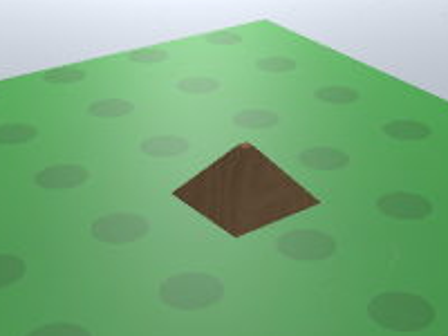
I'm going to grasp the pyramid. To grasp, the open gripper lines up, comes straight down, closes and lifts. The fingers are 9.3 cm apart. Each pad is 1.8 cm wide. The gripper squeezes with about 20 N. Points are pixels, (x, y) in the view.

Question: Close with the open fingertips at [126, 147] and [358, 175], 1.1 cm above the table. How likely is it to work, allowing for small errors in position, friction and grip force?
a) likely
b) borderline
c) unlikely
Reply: c
